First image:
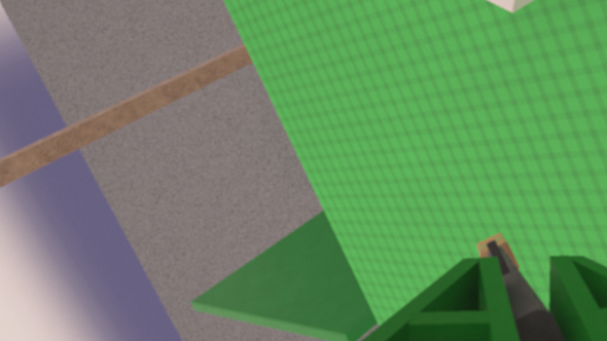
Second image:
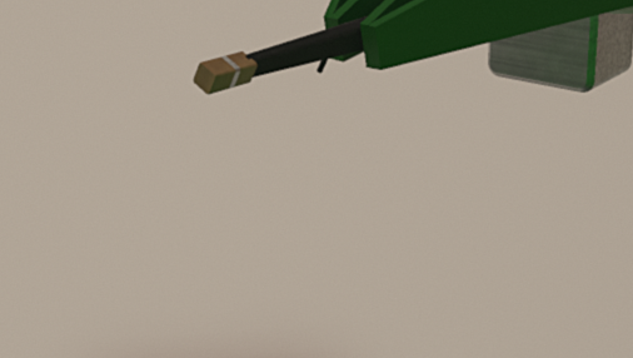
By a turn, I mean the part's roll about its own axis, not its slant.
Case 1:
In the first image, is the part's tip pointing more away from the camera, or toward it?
Away
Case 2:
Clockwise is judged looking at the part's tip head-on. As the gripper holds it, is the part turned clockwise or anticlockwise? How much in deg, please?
Clockwise, 24.5°
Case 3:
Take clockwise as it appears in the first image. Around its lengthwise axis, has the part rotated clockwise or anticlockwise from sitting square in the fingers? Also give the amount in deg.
Anticlockwise, 24.5°
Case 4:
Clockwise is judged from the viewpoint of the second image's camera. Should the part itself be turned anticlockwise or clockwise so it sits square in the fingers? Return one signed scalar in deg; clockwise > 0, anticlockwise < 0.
-24.5
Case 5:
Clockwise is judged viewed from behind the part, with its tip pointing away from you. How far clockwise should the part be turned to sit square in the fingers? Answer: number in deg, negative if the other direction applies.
+24.5
